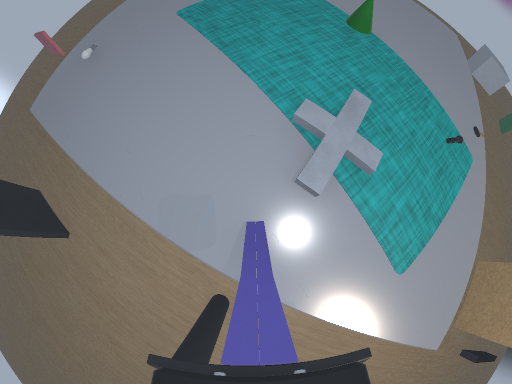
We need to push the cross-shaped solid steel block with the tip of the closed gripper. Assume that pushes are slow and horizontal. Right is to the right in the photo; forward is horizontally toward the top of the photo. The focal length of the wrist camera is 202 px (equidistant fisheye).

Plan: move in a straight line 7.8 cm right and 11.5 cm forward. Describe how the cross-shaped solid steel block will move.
It slides, and turns clockwise by about 25° (seen from above).

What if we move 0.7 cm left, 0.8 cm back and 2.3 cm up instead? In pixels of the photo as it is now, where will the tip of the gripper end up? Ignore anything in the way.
[245, 235]

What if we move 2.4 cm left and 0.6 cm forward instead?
[227, 218]
